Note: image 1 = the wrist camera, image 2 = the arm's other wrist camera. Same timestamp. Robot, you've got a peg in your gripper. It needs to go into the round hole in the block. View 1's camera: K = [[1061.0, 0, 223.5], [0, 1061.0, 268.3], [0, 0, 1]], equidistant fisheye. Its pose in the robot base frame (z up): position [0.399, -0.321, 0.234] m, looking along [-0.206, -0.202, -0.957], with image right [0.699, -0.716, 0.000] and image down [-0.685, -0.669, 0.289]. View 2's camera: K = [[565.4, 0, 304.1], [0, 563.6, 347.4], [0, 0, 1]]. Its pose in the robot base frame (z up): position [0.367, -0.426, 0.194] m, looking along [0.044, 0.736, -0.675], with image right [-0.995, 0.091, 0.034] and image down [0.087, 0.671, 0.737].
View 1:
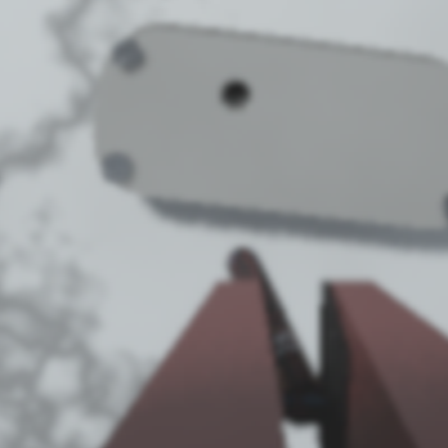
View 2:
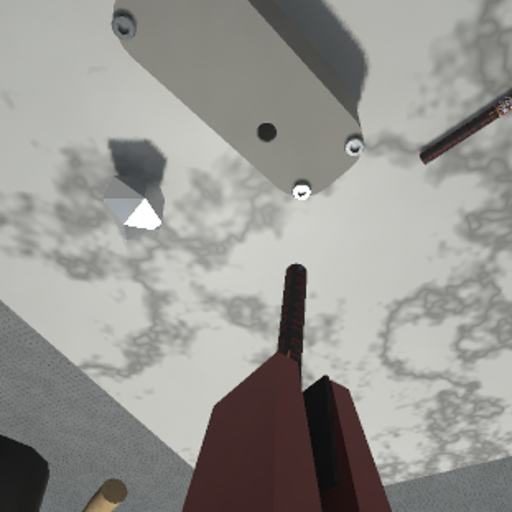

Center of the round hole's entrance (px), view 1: (236, 95)
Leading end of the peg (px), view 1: (242, 262)
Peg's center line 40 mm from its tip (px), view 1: (298, 390)
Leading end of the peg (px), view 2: (296, 271)
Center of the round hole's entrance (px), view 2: (266, 132)
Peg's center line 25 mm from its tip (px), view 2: (289, 352)
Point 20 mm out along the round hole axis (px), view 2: (266, 165)
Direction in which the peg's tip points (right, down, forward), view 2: [0.04, -0.67, 0.74]
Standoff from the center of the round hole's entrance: 78 mm
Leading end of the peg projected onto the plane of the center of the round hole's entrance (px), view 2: (290, 104)
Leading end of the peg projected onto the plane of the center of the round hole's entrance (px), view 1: (236, 152)
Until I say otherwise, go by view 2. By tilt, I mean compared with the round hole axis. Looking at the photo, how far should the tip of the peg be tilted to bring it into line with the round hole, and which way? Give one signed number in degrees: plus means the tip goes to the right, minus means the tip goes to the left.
-4°
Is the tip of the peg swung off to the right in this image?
Yes.
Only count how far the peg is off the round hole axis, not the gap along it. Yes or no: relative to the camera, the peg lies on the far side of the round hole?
No
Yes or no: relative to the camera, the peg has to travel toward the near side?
No
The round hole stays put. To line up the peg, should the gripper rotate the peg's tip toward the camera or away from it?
Rotate the tip 5° toward the camera.
